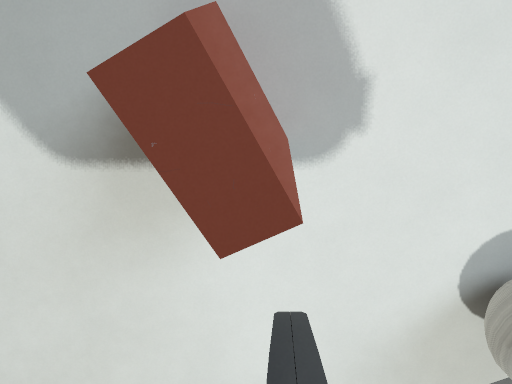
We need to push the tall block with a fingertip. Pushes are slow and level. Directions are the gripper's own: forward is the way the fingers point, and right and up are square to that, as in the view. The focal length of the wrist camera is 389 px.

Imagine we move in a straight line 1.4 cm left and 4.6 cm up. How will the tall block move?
It slides along with almost no turn.

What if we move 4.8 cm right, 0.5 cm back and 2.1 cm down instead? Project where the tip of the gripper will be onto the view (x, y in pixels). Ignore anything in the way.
[422, 372]

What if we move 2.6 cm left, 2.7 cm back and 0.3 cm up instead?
[203, 383]

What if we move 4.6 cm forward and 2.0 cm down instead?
[281, 276]

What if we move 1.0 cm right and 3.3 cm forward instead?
[307, 259]
